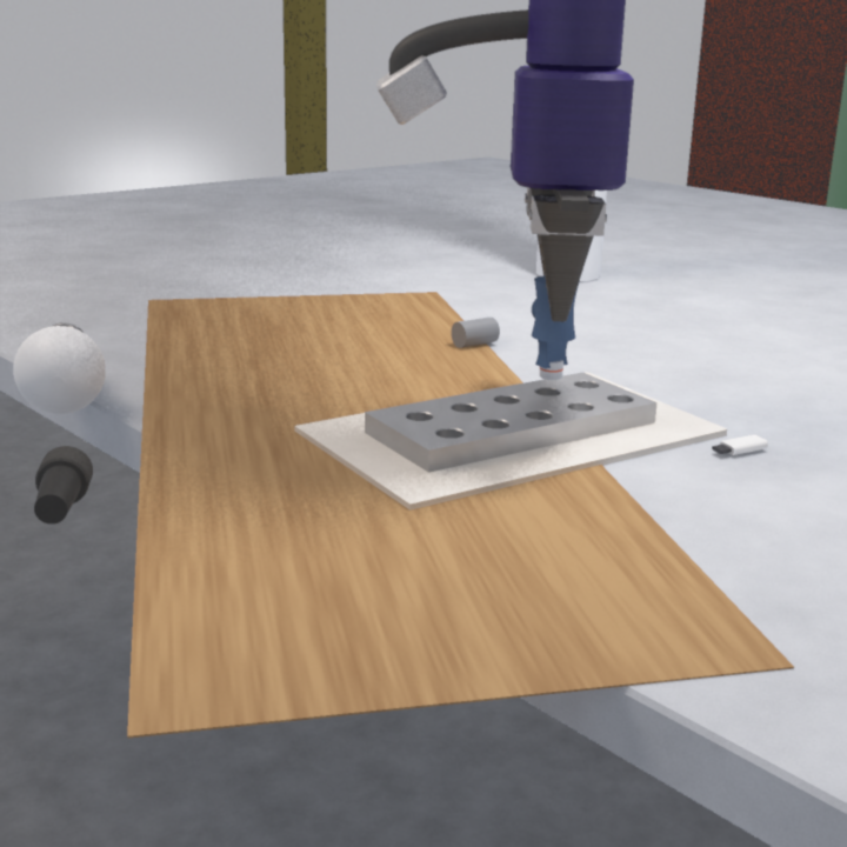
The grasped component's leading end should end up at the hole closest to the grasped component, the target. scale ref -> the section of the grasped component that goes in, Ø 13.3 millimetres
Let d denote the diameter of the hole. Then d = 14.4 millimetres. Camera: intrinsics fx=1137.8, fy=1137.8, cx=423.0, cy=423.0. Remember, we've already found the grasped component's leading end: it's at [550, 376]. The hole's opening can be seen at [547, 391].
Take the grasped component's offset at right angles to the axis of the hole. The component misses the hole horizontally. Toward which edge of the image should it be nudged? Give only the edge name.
left
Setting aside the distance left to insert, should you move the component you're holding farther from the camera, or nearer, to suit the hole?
Nearer
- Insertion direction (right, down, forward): [-0.02, 0.94, 0.34]
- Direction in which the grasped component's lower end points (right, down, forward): [-0.02, 0.94, 0.34]
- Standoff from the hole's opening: 8.0 mm
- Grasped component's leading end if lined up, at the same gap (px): [548, 378]
